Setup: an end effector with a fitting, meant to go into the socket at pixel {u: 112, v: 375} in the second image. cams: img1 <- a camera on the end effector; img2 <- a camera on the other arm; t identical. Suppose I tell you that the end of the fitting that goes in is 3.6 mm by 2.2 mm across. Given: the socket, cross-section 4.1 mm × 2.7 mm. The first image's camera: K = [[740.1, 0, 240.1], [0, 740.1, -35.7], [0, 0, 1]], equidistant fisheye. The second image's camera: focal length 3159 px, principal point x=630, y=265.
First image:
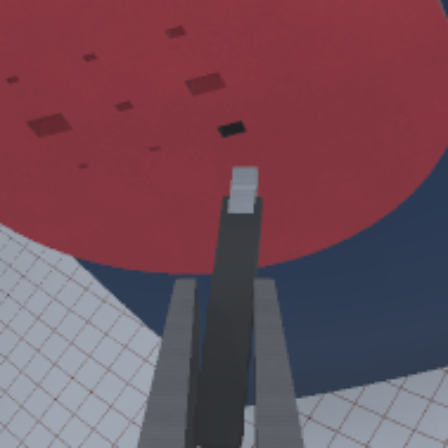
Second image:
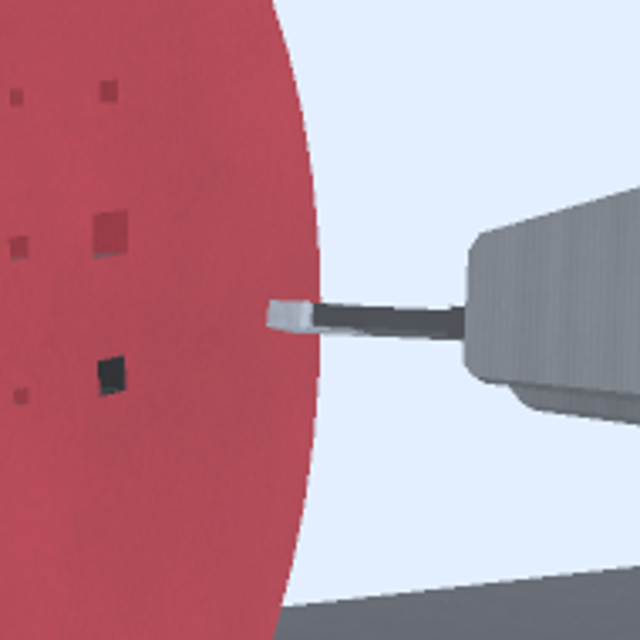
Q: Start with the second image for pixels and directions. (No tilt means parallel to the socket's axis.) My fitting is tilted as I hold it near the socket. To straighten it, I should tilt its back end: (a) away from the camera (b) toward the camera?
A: a

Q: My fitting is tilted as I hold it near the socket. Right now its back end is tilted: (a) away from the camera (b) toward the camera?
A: b

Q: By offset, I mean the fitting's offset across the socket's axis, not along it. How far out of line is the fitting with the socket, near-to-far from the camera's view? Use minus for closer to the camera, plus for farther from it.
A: +3.1 mm

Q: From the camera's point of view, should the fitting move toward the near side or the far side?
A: Toward the near side.

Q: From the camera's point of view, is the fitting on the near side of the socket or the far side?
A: The far side.

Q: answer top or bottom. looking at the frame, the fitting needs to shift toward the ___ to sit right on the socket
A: bottom

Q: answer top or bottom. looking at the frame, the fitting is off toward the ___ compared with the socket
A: top

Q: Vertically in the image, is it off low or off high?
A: High

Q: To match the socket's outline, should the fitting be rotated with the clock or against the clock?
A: against
